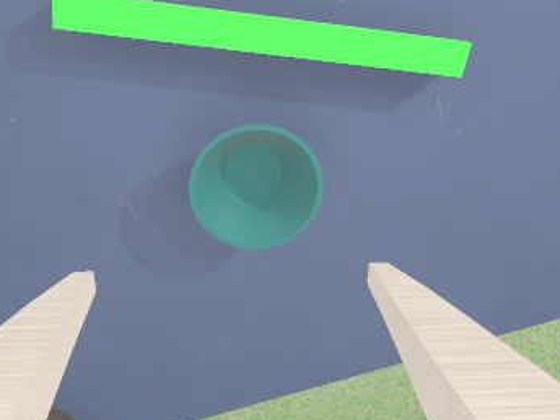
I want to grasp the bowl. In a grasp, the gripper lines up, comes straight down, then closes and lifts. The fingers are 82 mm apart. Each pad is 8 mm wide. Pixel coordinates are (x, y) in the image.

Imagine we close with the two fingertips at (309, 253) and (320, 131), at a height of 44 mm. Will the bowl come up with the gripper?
No.
